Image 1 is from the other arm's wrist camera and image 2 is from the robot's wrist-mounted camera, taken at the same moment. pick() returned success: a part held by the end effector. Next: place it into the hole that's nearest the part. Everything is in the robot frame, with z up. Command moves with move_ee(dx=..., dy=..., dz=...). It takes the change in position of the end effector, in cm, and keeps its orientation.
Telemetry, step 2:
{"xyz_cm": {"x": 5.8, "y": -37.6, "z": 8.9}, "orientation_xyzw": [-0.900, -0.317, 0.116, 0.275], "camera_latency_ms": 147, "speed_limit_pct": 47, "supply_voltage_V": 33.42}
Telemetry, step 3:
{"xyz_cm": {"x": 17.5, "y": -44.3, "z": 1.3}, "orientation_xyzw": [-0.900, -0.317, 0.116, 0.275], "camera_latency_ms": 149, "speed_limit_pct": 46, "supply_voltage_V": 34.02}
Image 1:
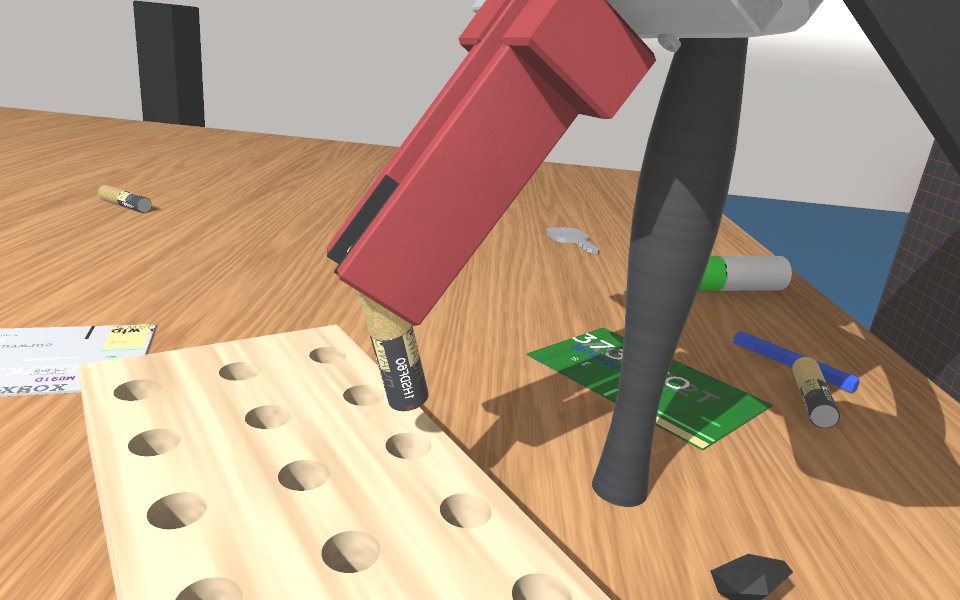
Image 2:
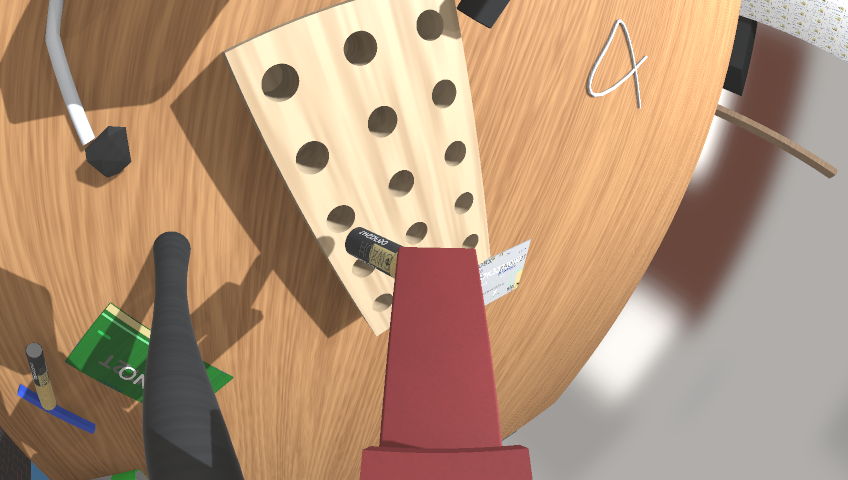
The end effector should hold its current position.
move_ee(dx=0.0, dy=0.0, dz=0.0)

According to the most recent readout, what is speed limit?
46%

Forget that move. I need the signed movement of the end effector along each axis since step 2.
{"x": 11.7, "y": -6.7, "z": -7.6}

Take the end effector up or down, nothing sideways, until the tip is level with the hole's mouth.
move_ee(dx=0.0, dy=0.0, dz=-1.3)
